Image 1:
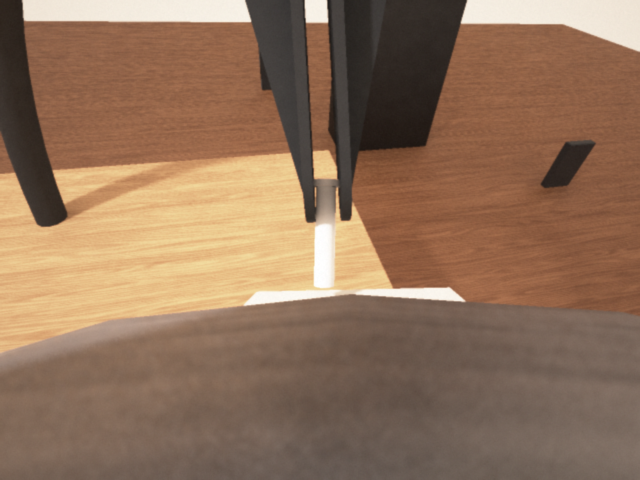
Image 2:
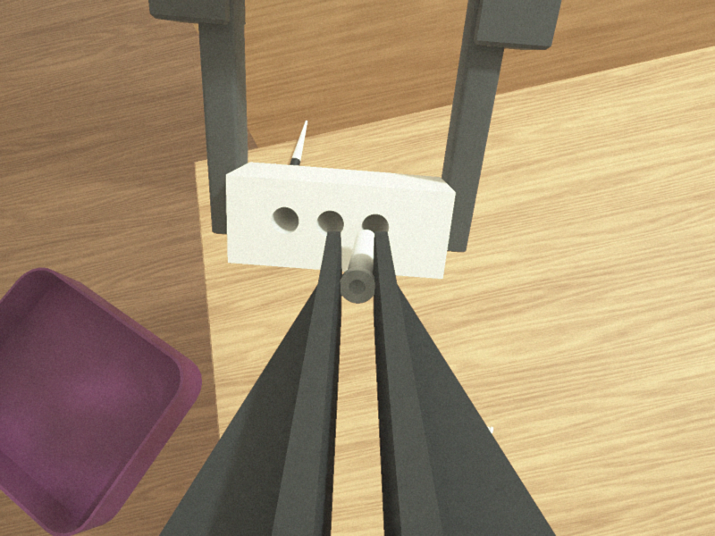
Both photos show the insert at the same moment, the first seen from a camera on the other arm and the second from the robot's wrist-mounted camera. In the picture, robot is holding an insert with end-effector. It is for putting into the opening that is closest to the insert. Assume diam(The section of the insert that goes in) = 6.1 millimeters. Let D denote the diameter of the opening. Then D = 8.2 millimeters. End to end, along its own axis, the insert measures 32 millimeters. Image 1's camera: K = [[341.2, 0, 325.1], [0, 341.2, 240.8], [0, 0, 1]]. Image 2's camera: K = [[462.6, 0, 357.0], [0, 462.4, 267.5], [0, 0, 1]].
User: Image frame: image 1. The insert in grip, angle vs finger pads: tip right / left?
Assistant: Left

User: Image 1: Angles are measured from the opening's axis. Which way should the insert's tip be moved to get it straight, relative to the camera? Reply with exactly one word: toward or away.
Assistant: away

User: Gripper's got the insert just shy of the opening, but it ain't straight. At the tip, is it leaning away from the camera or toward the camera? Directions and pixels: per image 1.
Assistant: Toward

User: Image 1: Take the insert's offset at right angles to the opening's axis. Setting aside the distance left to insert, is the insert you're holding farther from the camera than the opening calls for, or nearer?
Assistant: Farther

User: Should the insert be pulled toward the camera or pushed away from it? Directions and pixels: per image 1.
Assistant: pulled

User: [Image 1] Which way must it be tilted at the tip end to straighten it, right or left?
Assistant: right

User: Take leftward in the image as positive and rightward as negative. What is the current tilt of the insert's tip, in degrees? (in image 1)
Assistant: 4°

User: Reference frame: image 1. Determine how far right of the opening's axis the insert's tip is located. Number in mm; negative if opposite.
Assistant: 2.8

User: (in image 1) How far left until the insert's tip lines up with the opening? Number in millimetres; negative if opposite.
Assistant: 2.8

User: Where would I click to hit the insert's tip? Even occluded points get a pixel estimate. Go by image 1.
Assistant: [324, 285]

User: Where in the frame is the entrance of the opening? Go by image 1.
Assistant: [315, 302]

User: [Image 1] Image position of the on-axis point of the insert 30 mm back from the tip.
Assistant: [326, 188]

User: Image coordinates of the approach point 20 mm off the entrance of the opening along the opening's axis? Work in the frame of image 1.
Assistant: [312, 237]

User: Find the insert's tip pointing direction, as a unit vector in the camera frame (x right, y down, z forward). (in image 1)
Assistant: [-0.02, 1.00, 0.06]

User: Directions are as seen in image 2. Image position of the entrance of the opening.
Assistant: [375, 227]

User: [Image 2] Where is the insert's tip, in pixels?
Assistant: [365, 239]

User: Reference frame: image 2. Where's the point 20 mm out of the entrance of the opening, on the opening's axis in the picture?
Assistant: [376, 247]

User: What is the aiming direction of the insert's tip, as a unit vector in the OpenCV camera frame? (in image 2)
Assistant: [0.08, -0.38, 0.92]

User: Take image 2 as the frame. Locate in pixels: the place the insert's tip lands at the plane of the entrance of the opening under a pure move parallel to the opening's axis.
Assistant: [365, 235]

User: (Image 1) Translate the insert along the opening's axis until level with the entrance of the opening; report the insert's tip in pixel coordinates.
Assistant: [324, 300]
